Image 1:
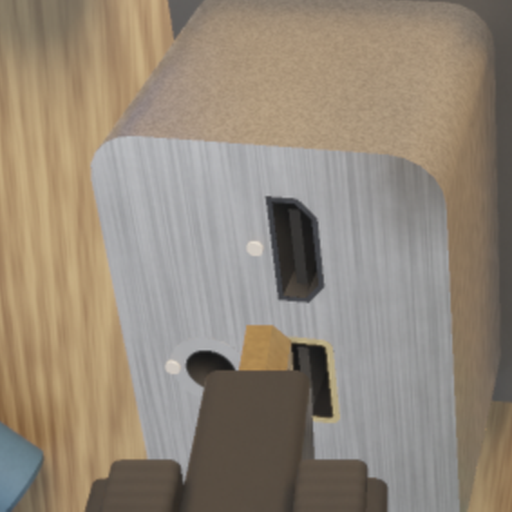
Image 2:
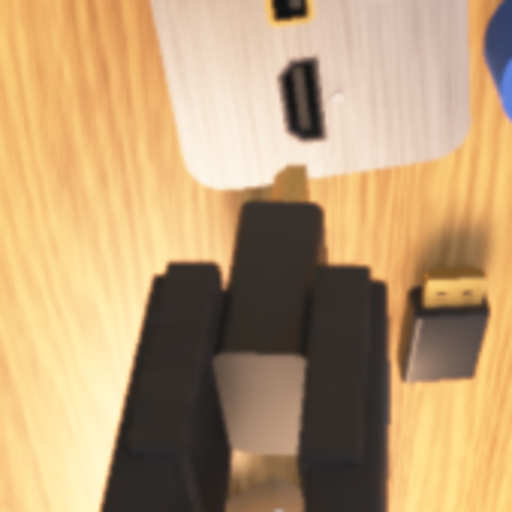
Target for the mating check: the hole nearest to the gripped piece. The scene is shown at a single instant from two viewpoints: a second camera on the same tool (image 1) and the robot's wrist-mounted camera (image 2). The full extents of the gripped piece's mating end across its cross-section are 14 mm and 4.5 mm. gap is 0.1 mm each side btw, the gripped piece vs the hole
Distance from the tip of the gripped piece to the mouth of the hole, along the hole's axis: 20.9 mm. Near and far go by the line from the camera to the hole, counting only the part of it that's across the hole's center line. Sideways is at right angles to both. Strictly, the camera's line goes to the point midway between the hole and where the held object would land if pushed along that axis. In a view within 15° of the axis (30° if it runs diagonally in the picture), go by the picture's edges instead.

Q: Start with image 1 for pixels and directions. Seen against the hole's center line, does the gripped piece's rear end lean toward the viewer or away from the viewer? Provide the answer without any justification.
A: toward

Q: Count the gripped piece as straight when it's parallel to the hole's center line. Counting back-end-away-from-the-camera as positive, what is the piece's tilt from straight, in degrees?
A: -4 degrees
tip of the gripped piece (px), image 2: (293,203)
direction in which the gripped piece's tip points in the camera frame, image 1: [0.00, -0.51, 0.86]
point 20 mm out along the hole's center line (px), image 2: (317,194)
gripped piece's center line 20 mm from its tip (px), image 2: (279,317)
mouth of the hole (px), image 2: (302,102)

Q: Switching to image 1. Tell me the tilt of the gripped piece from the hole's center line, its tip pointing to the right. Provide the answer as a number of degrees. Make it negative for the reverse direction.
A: -10

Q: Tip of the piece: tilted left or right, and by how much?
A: Left by 10°
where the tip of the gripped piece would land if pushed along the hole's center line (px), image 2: (280,105)
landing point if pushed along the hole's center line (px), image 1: (322,252)
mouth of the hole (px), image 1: (296,251)

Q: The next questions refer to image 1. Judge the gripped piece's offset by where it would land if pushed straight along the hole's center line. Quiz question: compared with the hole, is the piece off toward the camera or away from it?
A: Toward it
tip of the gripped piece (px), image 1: (272,373)
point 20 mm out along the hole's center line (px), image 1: (246,365)
